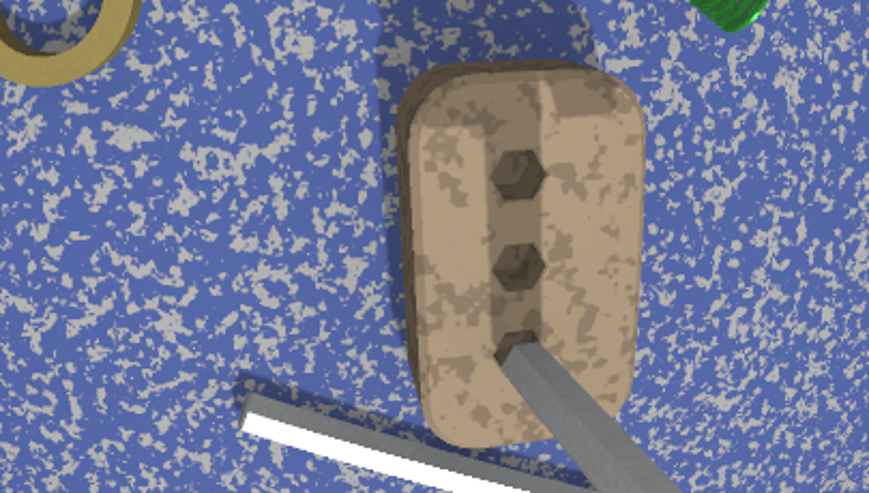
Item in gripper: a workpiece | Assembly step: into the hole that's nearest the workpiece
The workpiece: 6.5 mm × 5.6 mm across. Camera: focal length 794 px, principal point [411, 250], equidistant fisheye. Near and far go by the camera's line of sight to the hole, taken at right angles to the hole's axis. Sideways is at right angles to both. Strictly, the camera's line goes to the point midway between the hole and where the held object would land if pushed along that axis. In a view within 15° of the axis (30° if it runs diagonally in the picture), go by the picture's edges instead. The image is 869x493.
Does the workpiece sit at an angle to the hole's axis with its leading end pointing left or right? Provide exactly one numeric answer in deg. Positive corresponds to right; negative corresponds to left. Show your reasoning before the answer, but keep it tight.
Leading end at [524, 362]
20 mm back along its center line: [596, 444]
If it were straight, that would be at [574, 448]
The difference has a component of 21.7 px right
At about 9.68 px/mm, that's 21.7 / 9.68 = 2.2 mm
Its back end leans asin(2.2 / 20) = 6° that way, so its leading end points left
Answer: -6
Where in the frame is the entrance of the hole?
[519, 353]
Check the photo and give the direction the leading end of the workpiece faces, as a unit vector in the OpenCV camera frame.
[-0.26, -0.31, 0.91]
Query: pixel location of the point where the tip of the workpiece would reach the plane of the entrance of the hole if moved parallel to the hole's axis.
[519, 353]
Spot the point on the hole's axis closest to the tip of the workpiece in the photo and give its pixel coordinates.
[524, 362]
